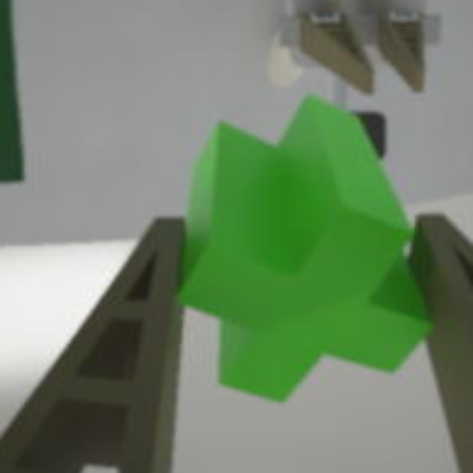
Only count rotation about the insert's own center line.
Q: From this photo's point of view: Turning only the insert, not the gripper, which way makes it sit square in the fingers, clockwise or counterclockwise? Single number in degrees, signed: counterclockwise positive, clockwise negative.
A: 26
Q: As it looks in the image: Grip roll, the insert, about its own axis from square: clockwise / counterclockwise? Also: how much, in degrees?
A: Clockwise, 26°
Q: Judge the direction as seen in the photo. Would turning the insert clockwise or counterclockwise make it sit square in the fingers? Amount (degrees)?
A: Counterclockwise, 26°
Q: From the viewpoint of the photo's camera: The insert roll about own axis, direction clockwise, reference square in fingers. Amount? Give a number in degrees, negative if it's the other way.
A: 26
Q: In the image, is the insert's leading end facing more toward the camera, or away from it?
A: Away
